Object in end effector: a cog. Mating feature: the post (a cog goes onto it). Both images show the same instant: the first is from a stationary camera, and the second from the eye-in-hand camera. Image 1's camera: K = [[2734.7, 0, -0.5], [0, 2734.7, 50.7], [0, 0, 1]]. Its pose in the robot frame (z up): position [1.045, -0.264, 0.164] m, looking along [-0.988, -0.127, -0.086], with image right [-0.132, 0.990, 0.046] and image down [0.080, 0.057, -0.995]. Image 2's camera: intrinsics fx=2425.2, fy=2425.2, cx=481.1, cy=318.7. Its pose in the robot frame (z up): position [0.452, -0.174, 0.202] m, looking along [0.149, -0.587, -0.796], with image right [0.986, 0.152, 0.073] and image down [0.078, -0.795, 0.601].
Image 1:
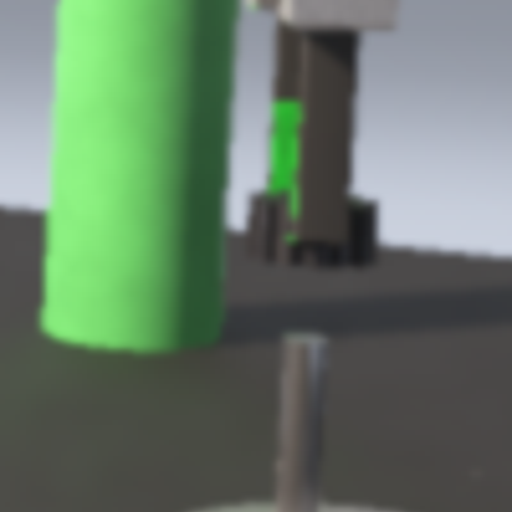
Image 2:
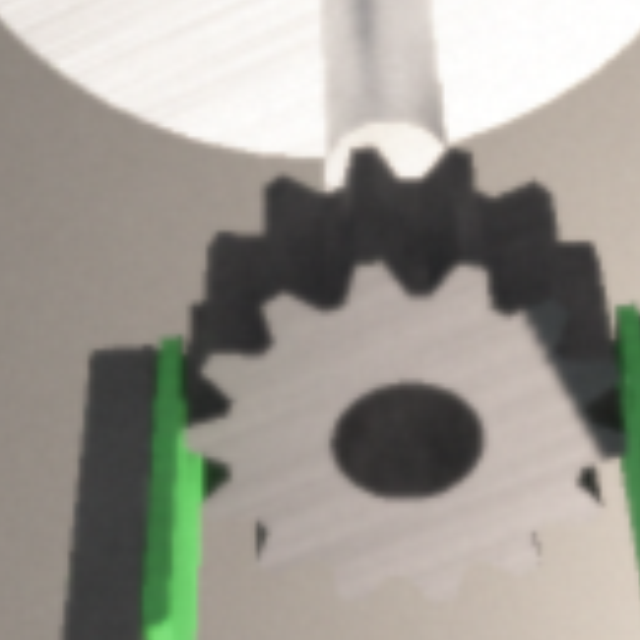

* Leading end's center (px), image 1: [310, 258]
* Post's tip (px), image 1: [306, 338]
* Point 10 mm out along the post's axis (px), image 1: [309, 291]
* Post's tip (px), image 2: [389, 175]
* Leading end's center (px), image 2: [400, 318]
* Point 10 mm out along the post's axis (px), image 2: [395, 255]
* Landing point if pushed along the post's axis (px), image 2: [389, 176]
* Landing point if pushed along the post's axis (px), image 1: [305, 338]

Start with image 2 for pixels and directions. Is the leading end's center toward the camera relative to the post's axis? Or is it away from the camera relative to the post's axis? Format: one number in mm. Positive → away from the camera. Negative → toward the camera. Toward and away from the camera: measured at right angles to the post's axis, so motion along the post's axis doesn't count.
0.1

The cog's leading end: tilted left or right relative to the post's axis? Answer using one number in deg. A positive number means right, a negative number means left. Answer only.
0
